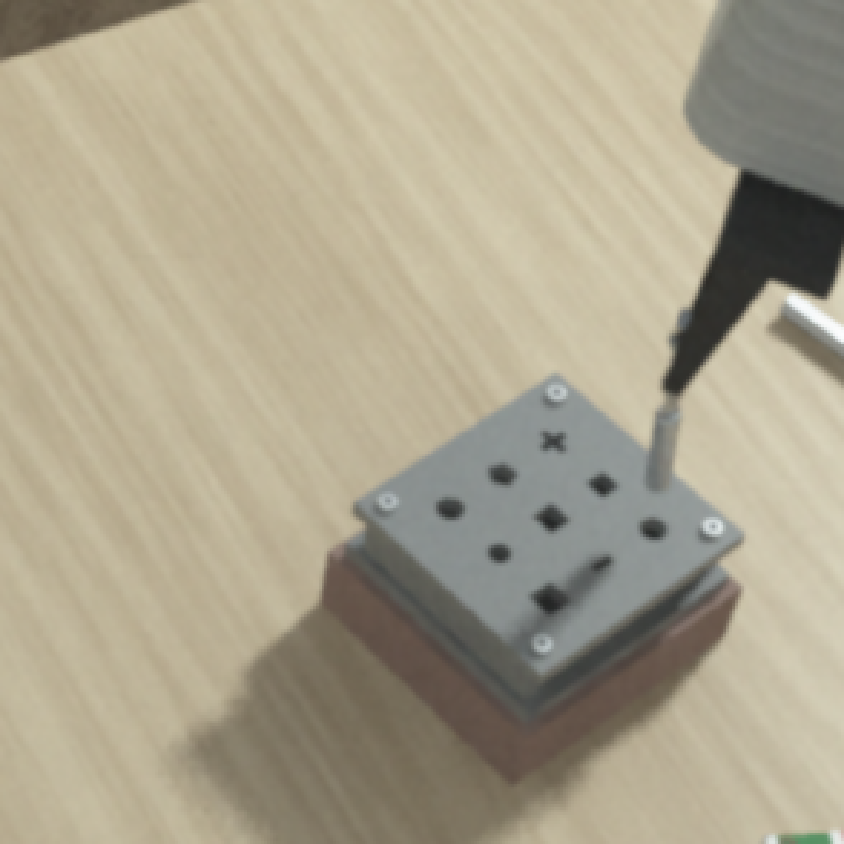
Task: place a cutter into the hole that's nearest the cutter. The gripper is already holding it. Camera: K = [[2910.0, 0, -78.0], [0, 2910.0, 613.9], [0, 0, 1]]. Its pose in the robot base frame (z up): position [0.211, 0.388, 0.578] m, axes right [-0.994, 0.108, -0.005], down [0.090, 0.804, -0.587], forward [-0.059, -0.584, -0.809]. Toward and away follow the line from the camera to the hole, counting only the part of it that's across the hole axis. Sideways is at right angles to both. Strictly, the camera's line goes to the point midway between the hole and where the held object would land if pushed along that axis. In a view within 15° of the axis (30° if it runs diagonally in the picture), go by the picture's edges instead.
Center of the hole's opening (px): (653, 528)
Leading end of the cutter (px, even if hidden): (657, 483)
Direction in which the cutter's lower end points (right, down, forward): [0.12, 0.52, 0.85]
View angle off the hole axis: 40°
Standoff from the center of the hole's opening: 12 mm
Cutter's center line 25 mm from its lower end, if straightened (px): (679, 413)
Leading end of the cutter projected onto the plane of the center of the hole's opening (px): (646, 516)

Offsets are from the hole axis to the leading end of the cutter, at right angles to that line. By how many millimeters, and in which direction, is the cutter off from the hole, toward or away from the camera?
3 mm away from the camera

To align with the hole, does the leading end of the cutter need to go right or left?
Right

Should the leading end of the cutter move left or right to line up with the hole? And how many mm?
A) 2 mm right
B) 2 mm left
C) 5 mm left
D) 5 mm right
A

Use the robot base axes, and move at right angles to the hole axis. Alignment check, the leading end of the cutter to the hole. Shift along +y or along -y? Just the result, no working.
+y

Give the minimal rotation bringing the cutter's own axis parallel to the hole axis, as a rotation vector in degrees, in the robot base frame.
[4, -7, 0]

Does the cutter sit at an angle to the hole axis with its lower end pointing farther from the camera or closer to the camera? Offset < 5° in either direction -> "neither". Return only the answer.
Farther

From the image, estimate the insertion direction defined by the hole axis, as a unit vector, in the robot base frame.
[0.00, 0.00, -1.00]

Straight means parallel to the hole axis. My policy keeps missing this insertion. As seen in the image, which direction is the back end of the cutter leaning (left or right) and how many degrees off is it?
Left, 5 degrees

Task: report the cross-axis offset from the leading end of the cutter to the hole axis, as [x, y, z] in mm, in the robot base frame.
[-0.6, 3.7, 0.0]
